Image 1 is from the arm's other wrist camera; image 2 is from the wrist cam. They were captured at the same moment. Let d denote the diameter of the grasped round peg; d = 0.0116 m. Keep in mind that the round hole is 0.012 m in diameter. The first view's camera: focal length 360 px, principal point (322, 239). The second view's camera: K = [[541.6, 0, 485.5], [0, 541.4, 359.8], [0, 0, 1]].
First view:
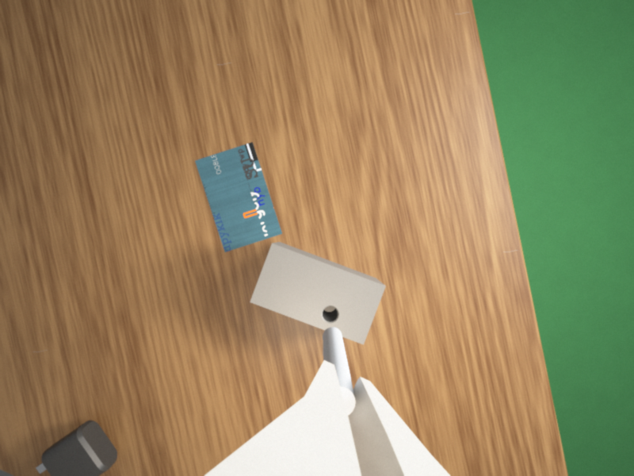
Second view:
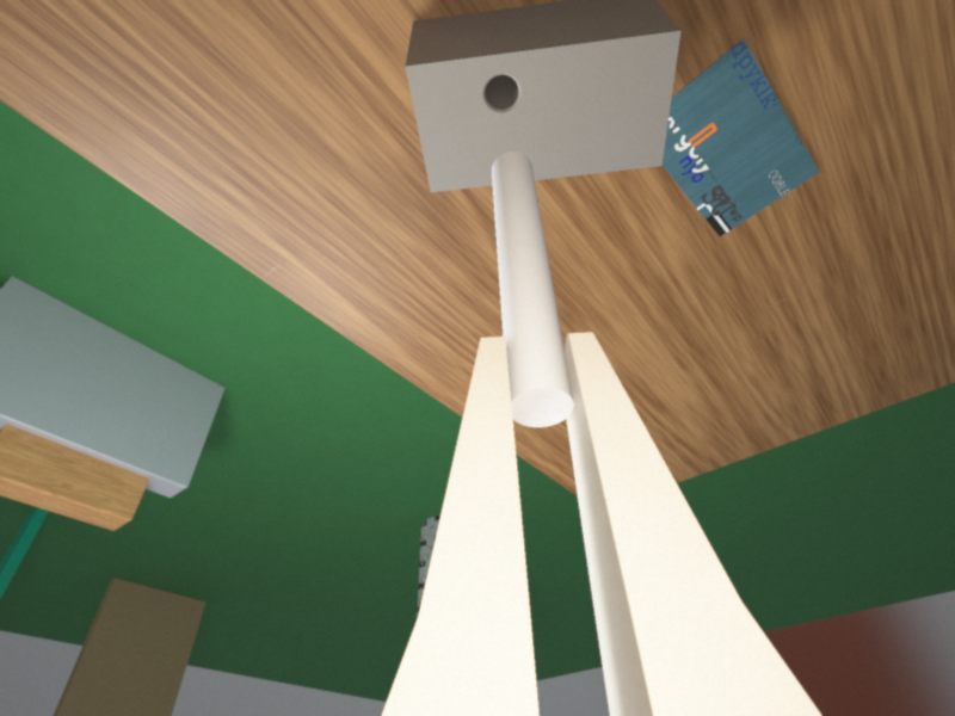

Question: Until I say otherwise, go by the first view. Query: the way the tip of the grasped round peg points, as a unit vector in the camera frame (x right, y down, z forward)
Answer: [-0.01, -0.02, 1.00]

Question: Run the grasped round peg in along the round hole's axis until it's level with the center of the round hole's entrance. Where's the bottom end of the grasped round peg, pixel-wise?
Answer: (330, 315)

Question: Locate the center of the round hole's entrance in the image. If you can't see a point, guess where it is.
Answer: (330, 314)

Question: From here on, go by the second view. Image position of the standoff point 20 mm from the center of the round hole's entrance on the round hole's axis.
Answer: (505, 118)

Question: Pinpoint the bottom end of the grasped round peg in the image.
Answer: (512, 170)

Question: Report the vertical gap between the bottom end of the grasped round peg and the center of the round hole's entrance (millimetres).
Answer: 56.2 mm

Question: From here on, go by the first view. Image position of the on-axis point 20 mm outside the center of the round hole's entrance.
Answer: (330, 320)

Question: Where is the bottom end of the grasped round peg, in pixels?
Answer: (332, 336)

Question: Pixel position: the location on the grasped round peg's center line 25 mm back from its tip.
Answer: (333, 349)

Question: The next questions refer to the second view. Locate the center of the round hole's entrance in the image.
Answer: (502, 93)

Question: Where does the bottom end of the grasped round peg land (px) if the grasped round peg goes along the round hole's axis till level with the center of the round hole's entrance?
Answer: (501, 91)

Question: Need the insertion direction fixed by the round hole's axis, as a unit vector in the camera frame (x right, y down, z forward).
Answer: [-0.03, -0.74, 0.67]

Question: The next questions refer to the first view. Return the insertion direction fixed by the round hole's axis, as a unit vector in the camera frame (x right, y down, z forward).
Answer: [0.00, -0.02, 1.00]

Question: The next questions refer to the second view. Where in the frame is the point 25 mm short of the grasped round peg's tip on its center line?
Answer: (518, 220)
